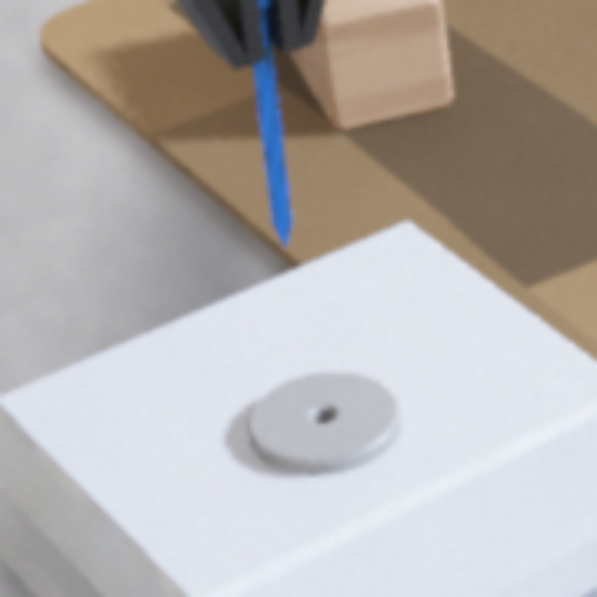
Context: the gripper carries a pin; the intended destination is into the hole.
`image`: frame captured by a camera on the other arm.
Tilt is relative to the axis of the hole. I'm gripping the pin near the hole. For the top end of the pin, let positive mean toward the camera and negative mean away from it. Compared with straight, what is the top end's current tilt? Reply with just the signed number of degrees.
6.5

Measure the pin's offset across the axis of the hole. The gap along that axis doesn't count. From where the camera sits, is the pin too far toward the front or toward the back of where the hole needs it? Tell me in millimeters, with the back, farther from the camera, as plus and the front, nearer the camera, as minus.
+1.9 mm

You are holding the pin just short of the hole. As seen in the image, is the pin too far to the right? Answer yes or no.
No

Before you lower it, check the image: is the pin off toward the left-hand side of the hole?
Yes

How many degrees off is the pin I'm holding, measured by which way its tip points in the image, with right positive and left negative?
-2.8°

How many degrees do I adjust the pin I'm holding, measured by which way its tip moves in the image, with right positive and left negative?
2.8°

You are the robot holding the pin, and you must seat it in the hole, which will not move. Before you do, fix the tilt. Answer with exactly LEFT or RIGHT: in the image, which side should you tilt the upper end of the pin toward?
LEFT
